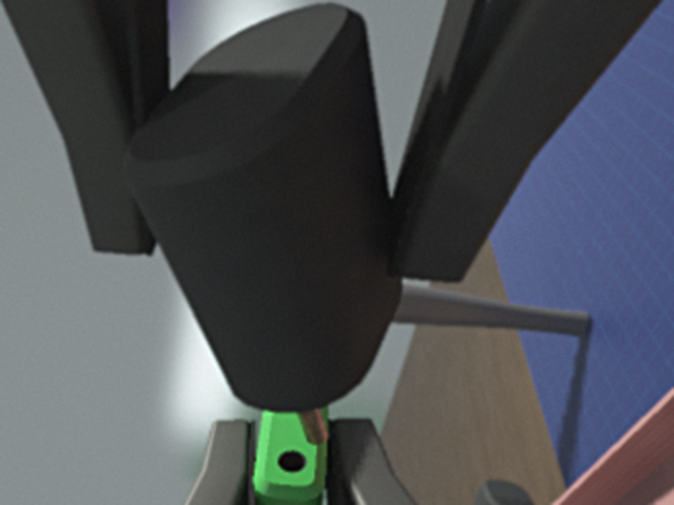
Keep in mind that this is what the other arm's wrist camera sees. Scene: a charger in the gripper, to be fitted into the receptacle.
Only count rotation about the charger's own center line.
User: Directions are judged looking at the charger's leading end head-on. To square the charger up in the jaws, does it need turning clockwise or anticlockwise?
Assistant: Clockwise
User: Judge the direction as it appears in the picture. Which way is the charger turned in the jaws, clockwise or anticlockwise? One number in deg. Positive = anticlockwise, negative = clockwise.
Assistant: -17
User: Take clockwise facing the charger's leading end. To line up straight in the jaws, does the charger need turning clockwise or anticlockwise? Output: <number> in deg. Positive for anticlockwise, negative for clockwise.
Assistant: -17
